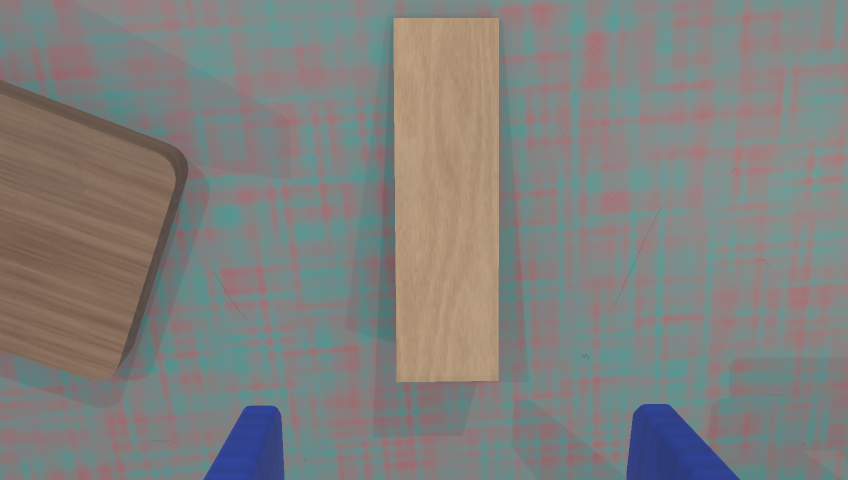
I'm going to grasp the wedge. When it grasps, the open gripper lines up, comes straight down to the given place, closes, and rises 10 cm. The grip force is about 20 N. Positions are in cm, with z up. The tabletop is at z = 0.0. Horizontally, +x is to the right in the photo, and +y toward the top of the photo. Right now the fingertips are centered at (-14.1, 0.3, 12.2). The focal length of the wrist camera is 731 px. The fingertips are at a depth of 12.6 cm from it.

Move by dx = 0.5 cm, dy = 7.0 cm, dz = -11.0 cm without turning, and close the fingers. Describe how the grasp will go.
A finger catches its edge, and pushes it aside.

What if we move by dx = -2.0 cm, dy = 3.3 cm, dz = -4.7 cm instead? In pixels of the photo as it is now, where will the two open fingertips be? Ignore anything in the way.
(216, 193) and (490, 194)

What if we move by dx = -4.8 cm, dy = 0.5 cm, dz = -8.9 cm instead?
(160, 255) and (372, 255)
